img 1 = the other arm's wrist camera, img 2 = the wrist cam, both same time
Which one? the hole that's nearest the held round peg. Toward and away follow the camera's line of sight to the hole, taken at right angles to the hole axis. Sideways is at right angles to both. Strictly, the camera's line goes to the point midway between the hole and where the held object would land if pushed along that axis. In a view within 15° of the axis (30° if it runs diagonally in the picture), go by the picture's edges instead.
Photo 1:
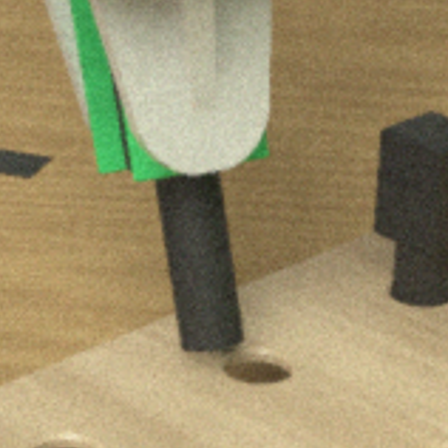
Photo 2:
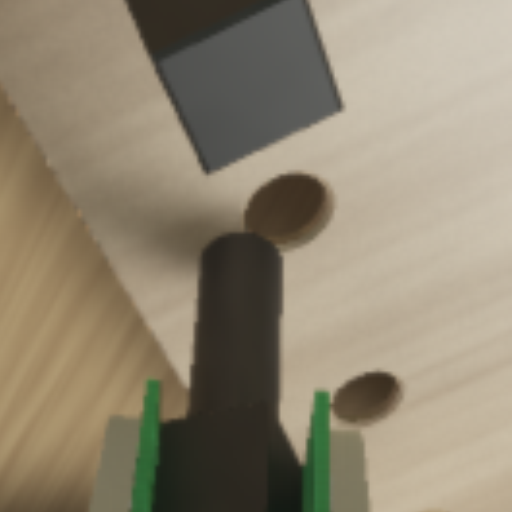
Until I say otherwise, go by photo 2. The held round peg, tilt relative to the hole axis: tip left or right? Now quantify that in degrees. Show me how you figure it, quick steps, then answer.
Tip at (241, 263)
30 mm back along its center line: (229, 481)
If it were straight, that would be at (328, 464)
The difference has a component of 96.5 px left
At about 10.51 px/mm, that's 96.5 / 10.51 = 9.2 mm
Its back end leans asin(9.2 / 30) = 18° that way, so its tip points right
Answer: 18 degrees right

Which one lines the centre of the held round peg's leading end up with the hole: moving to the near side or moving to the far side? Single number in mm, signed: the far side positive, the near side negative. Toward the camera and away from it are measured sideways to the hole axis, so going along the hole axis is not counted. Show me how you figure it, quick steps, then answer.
Photo 2: tip at (241, 263), hole at (288, 213)
Photo 1: tip at (212, 343), hole at (258, 365)
Let g be the gap along the axis, d the offset away from photo 2's camera, and s the offset to the right in photo 2
s ≈ -7.0 mm
In photo 2 it looks 2.6 mm out along the axis: 0.67 g + 0.74 d + 0.03 s = 2.6
In photo 1 it looks 2.9 mm out along the axis: 0.88 g - 0.35 d - 0.32 s = 2.9
Solving: g = 1.7 mm, d = 2.3 mm
Answer: -2.3

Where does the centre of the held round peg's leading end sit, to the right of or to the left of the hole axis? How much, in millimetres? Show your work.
Tip at (241, 263), hole at (288, 213)
Gap along the axis ≈ 1.6 mm
Pushed straight in, it lands at (237, 254)
Its miss has a component of 63.1 px left
Scale that way ≈ 9.05 px/mm
Offset = 63.1 / 9.05 = 7.0 mm
Answer: 7.0 mm left

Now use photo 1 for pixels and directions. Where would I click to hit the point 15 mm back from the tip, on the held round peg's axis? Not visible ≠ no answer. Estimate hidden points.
(196, 240)

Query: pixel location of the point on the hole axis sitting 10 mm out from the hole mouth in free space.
(260, 302)

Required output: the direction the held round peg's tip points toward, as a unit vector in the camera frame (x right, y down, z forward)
[0.13, 0.94, 0.33]

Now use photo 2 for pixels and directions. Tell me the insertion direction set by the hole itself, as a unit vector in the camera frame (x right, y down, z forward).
[-0.26, -0.72, 0.64]

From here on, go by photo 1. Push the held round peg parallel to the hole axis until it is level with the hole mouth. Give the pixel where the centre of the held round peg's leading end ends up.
(212, 353)

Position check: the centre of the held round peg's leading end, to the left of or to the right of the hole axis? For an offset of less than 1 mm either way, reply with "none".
Left

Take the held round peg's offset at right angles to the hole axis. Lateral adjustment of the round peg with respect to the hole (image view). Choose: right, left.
Right
